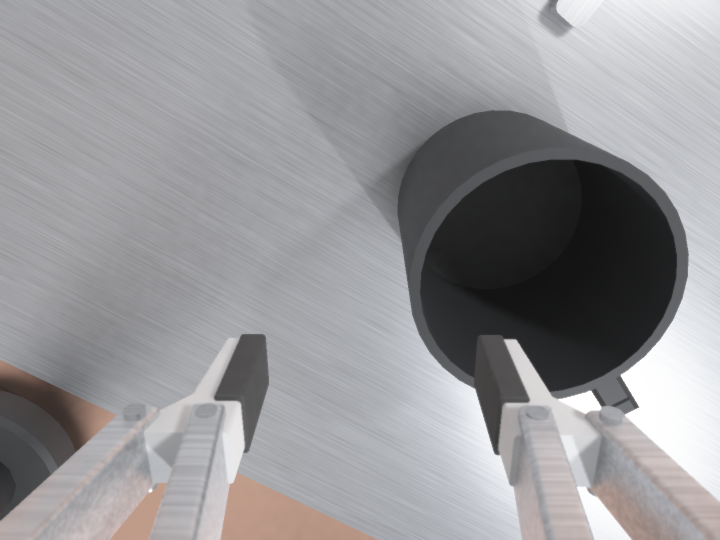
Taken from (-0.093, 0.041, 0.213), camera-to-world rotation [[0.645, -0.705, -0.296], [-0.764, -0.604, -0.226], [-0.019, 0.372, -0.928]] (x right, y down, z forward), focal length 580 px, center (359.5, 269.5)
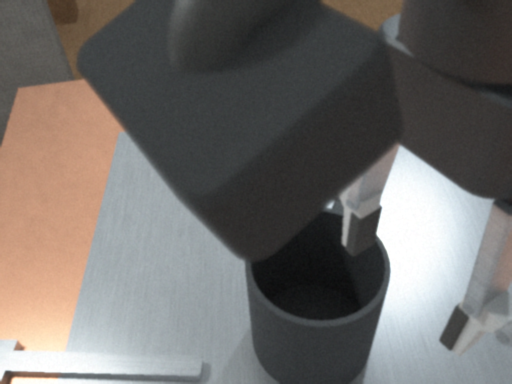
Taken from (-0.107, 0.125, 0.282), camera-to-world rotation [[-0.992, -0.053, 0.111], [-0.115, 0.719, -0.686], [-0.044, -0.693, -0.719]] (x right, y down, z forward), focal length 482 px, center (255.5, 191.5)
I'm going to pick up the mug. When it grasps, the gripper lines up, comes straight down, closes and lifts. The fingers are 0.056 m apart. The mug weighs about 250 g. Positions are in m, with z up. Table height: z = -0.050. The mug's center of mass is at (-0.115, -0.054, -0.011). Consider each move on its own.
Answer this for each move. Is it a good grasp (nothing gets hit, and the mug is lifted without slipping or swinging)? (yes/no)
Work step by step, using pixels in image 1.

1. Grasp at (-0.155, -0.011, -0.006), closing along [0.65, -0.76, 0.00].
Open fingertips: (302, 253) and (441, 254)
Their height above the table: 0.044 m
Way in: clear.
The fingers overlap it by 0.049 m from their tips.
Width at the pads: 0.005 m
Once gripped, the pads press on it about 10° from head-on.
Weight: about 250 g
Center of mass: (516, 244), 0.044 m horizontally from the middle of where it's gripped
The pads can hold that.
Answer: yes

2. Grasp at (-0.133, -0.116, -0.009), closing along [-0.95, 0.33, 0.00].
Open fingertips: (528, 389) and (649, 333)
Their height above the table: 0.041 m
Way in: clear.
The fingers overlap it by 0.040 m from their tips.
Width at the pads: 0.012 m
Once gripped, the pads press on it head-on.
Weight: about 250 g
Center of mass: (516, 244), 0.063 m horizontally from the middle of where it's gripped
The pads can hold that.
Answer: yes

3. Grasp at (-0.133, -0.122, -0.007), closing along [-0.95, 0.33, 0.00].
Open fingertips: (538, 399) and (659, 343)
Their height above the table: 0.043 m
Way in: clear.
The fingers overlap it by 0.037 m from their tips.
Width at the pads: 0.011 m
Once gripped, the pads press on it head-on.
Weight: about 250 g
Center of mass: (516, 244), 0.065 m horizontally from the middle of where it's gripped
The pads can hold that.
Answer: yes

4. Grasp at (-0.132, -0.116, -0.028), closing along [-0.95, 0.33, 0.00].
Open fingertips: (519, 366) and (631, 312)
Their height above the table: 0.022 m
Way in: clear.
The fingers overlap it by 0.058 m from their tips.
Width at the pads: 0.012 m
Once gripped, the pads press on it head-on.
Weight: about 250 g
Center of mass: (516, 244), 0.063 m horizontally from the middle of where it's gripped
The pads can hold that.
Answer: yes

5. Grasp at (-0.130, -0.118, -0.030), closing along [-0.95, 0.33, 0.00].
Open fingertips: (524, 362) and (636, 309)
Their height above the table: 0.020 m
Way in: clear.
The fingers overlap it by 0.061 m from their tips.
Width at the pads: 0.012 m
Once gripped, the pads press on it head-on.
Weight: about 250 g
Center of mass: (516, 244), 0.063 m horizontally from the middle of where it's gripped
The pads can hold that.
Answer: yes

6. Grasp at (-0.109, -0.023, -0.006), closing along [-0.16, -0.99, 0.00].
Open fingertips: (427, 130) and (514, 239)
Their height above the table: 0.044 m
Way in: clear.
The fingers overlap it by 0.049 m from their tips.
Width at the pads: 0.003 m
Once gripped, the pads press on it head-on.
Weight: about 250 g
Center of mass: (516, 244), 0.048 m horizontally from the middle of where it's gripped
The pads can hold that.
Answer: yes
